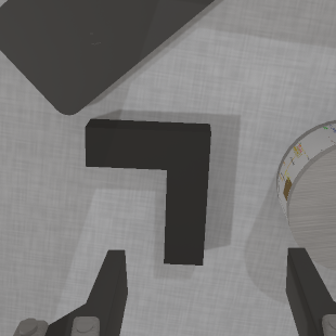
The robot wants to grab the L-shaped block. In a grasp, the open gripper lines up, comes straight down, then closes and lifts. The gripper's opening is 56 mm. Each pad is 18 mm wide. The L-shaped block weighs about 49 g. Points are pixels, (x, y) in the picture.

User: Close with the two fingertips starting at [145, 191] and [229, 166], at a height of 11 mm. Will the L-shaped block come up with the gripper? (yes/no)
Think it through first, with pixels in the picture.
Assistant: Way in: clear.
The fingers overlap it by 3 mm from their tips.
Width at the pads: 34 mm
Once gripped, the pads press on it head-on.
Weight: about 49 g
Center of mass: [166, 177], 13 mm horizontally from the middle of where it's gripped
The pads can hold that.
Answer: yes
